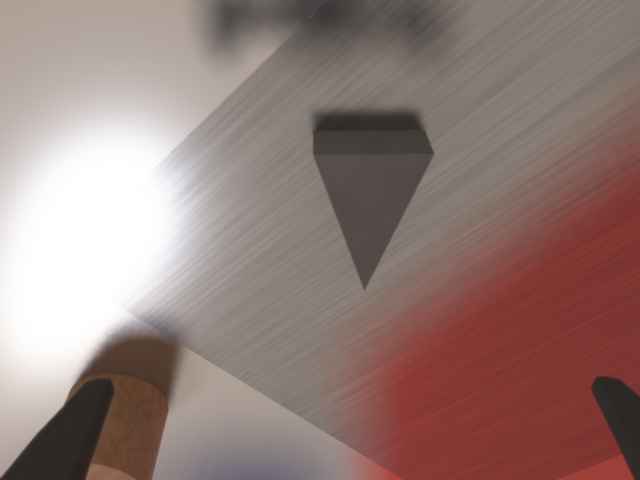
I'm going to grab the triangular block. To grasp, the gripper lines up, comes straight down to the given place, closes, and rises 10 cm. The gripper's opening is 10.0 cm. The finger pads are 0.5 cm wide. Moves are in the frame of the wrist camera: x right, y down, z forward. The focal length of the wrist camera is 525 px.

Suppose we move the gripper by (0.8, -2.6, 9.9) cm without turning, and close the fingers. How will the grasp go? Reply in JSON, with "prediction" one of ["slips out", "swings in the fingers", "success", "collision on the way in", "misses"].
{"prediction": "success"}

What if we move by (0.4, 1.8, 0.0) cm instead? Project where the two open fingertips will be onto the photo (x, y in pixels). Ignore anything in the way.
(134, 472) and (614, 468)
